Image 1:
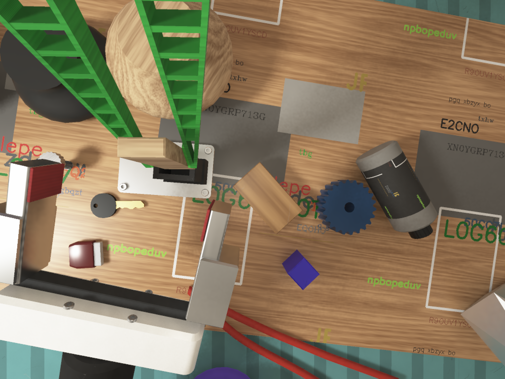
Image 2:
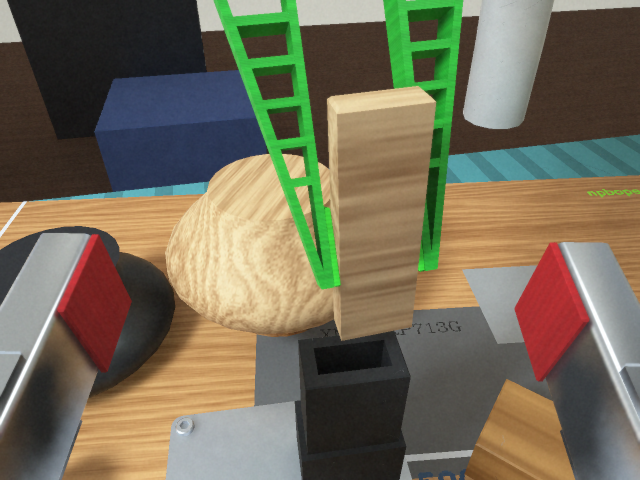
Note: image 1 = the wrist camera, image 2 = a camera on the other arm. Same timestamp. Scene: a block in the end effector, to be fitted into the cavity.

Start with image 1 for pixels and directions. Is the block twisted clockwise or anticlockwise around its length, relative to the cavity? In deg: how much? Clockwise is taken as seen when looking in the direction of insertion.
Anticlockwise, 4°

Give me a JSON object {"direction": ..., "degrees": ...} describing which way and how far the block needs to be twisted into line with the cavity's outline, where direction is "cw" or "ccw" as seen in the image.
{"direction": "cw", "degrees": 4}

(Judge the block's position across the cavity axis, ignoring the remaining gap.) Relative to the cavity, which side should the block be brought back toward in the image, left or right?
Left

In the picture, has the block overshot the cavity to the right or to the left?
It has overshot to the right.

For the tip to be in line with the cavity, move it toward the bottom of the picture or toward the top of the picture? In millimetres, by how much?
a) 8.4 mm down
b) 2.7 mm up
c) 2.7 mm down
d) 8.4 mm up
c

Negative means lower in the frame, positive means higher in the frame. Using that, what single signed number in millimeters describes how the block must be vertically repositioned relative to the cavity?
-2.7 mm

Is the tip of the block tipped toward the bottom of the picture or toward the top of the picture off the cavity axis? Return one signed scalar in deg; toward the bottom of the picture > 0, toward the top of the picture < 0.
1

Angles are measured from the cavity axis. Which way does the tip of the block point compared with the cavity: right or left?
Right

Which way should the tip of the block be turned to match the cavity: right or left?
Left

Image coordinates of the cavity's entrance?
(174, 167)

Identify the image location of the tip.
(180, 163)

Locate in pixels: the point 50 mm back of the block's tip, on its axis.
(154, 152)

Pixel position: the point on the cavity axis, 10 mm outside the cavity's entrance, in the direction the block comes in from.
(170, 166)

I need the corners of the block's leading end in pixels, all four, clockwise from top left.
(166, 157), (194, 158), (194, 168), (166, 168)

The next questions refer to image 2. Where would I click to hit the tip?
(372, 324)

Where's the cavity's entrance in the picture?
(352, 356)

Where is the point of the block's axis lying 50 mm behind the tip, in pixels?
(378, 169)

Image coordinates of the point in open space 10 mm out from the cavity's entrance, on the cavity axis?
(353, 333)

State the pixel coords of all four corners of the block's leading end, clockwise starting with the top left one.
(337, 322), (399, 310), (407, 327), (343, 340)

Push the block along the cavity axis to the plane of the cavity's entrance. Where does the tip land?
(370, 346)

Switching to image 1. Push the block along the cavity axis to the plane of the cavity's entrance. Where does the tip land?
(183, 164)
